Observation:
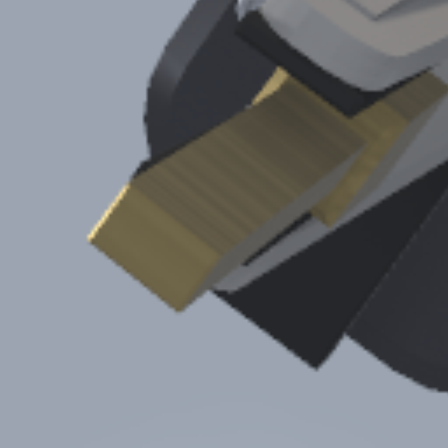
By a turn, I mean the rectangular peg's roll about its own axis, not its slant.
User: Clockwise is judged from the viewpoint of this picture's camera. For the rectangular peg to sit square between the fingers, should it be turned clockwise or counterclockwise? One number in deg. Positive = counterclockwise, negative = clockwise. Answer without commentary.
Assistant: +2

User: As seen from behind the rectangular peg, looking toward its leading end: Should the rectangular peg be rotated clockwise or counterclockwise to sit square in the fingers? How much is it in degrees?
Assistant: 2 deg clockwise
